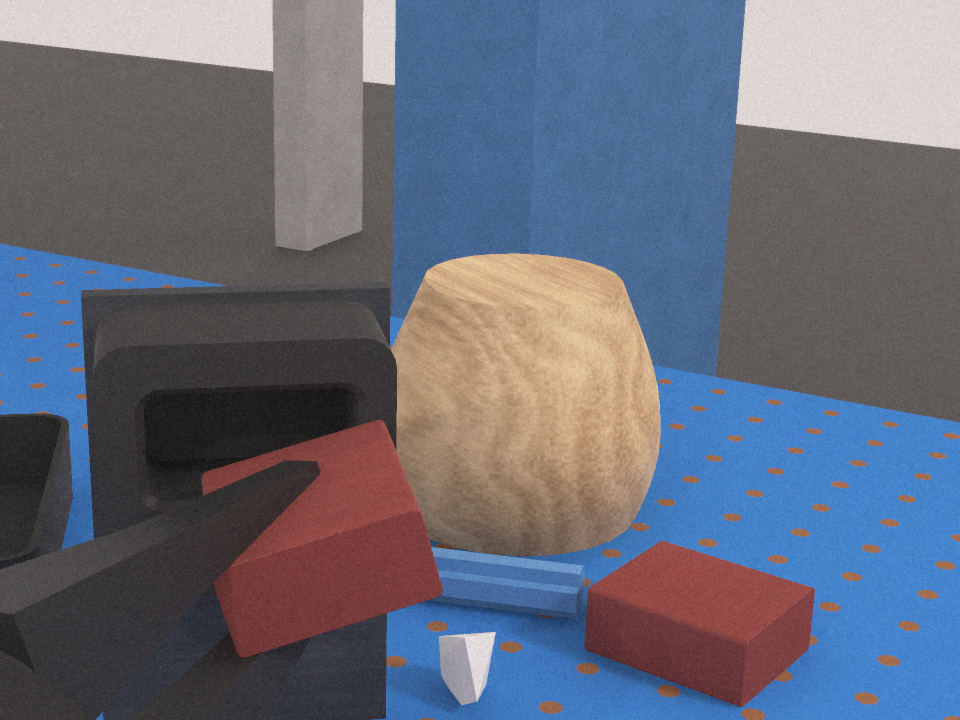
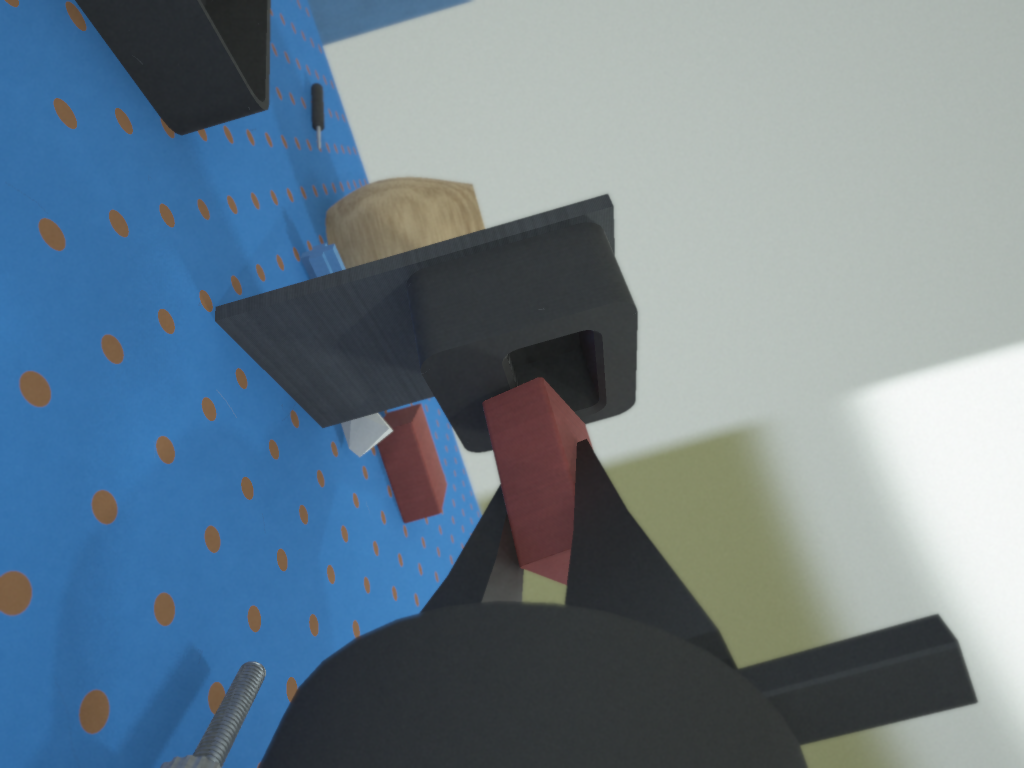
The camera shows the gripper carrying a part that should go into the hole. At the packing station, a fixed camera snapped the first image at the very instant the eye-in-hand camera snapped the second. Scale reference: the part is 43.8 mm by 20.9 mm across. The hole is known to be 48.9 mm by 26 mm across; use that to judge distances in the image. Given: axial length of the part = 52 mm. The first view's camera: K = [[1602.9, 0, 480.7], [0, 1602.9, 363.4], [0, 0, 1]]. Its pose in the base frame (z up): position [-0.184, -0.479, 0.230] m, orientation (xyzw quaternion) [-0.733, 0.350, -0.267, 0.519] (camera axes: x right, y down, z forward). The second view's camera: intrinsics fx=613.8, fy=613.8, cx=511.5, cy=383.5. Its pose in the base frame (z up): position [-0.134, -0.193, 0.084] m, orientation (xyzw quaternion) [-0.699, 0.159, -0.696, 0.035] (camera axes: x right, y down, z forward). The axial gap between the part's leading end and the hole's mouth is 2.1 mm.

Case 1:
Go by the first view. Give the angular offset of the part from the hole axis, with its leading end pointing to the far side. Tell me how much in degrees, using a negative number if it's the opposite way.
0

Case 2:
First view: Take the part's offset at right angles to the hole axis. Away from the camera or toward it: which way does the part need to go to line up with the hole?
toward

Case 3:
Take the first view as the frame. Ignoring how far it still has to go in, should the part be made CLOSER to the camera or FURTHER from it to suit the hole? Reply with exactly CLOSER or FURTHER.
CLOSER

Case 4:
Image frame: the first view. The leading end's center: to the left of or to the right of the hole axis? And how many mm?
right, 9.4 mm

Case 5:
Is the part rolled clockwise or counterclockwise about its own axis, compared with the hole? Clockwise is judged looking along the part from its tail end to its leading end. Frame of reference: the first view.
counterclockwise

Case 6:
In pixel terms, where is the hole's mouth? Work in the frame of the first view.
(253, 447)

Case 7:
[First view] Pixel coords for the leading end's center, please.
(304, 485)

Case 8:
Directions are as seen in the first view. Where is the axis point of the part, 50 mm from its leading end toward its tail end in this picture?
(328, 580)

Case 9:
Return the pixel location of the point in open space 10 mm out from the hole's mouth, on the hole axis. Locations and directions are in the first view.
(256, 463)

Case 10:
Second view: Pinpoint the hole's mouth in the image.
(559, 385)

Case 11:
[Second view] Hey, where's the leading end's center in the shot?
(537, 414)

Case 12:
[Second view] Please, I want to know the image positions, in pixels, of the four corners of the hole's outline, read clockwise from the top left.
(506, 356), (595, 331), (601, 409), (530, 429)

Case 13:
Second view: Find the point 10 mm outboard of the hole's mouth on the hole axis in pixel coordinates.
(567, 412)

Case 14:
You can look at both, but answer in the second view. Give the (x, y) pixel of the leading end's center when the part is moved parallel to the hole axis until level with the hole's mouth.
(535, 409)

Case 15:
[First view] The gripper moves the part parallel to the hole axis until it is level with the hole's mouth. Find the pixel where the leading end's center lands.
(303, 481)
